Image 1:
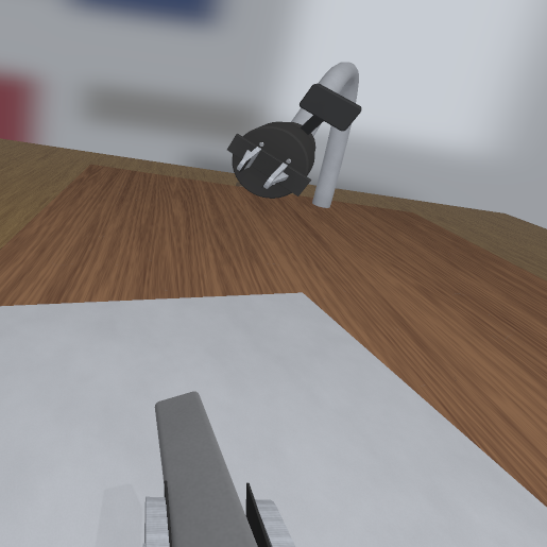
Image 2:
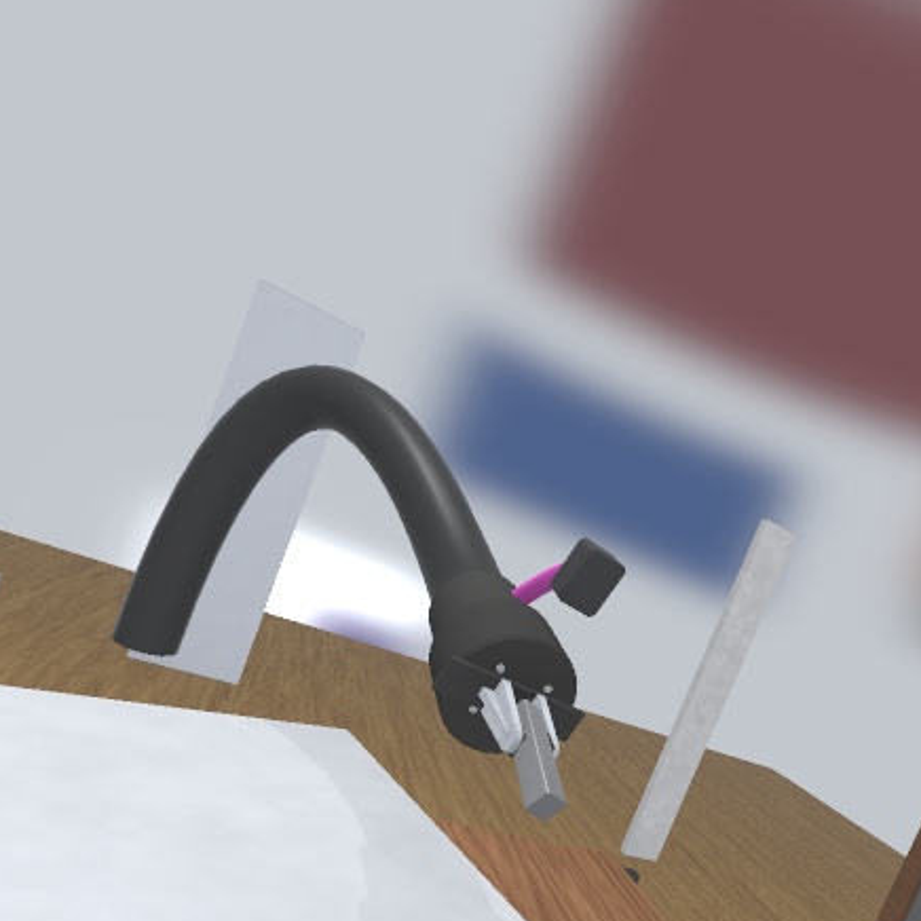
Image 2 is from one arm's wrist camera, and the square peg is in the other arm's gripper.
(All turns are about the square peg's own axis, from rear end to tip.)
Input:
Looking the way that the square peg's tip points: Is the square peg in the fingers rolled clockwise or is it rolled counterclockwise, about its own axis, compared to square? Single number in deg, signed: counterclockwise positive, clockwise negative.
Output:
16
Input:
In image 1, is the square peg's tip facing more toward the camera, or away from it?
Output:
away
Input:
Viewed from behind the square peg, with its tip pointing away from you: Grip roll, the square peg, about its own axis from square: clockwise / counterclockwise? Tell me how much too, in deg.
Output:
16° counterclockwise
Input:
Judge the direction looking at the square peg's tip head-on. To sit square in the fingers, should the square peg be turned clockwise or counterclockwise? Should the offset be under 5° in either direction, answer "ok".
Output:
counterclockwise
